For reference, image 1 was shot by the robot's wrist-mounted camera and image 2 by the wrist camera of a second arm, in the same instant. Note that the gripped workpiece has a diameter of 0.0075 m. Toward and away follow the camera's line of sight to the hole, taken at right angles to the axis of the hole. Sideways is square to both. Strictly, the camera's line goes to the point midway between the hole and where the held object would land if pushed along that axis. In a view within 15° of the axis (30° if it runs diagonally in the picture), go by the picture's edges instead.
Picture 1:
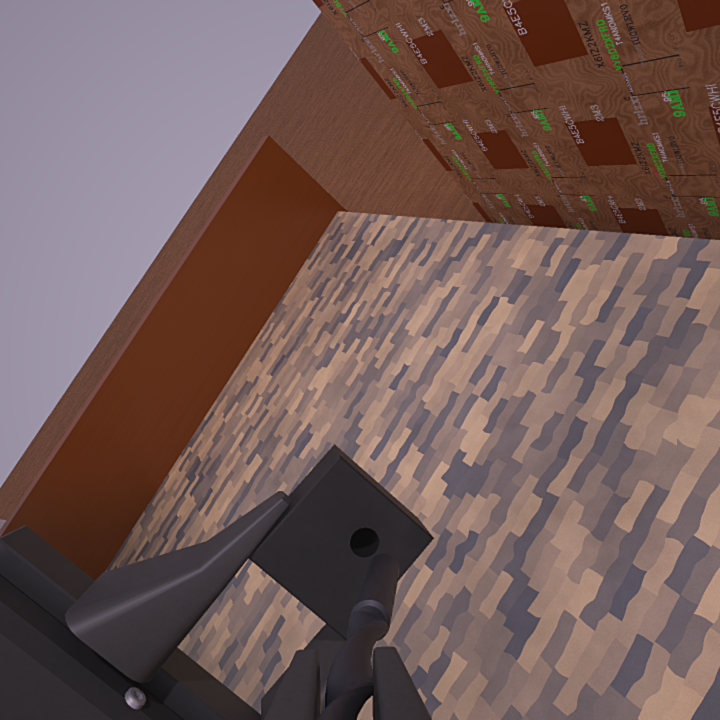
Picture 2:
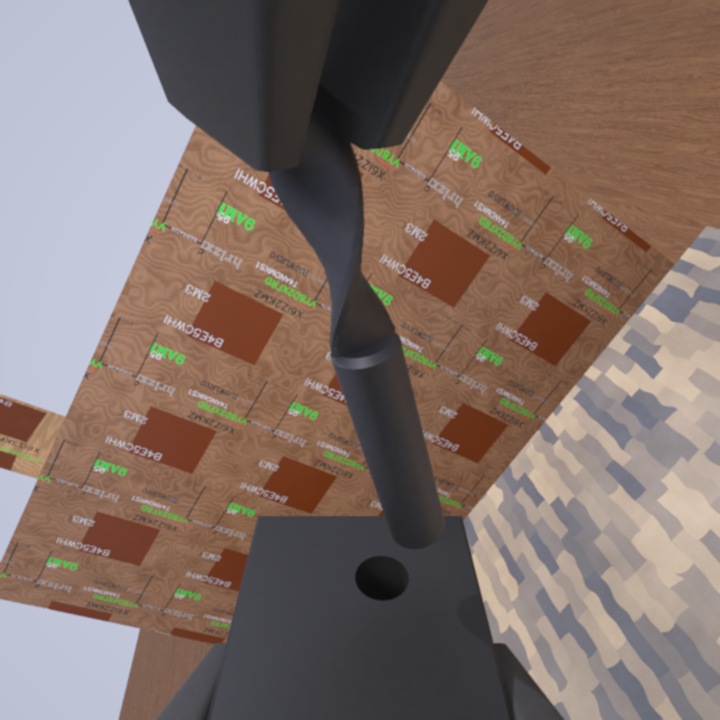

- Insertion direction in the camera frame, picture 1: [-0.13, 0.01, 0.99]
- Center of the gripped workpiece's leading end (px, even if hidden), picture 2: (417, 528)
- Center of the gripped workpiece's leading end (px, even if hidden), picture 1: (384, 568)
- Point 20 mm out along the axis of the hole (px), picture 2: (384, 466)
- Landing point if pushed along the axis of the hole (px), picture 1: (378, 553)
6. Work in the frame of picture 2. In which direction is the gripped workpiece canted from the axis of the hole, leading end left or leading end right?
Right
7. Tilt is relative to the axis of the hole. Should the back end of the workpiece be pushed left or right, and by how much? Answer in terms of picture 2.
Right, 13°
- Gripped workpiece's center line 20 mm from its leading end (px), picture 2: (386, 418)
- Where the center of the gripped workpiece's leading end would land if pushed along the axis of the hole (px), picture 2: (414, 576)
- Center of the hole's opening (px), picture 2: (381, 577)
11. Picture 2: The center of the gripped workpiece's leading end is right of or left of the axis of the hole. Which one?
Right
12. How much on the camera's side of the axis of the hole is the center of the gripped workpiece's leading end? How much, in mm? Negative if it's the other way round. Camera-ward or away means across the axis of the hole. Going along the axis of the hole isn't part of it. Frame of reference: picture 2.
-1
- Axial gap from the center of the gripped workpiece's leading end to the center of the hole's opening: 9 mm
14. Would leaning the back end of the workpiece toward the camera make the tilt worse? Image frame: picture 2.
Yes
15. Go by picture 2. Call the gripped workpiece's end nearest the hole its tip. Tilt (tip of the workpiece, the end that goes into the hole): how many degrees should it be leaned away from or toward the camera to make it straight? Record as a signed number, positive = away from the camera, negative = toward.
-8°
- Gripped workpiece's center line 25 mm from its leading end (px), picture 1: (373, 610)
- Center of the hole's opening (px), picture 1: (364, 542)
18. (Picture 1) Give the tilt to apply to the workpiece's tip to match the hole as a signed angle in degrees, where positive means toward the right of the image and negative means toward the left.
-12°
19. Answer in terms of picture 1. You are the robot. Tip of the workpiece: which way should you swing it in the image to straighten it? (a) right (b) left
b
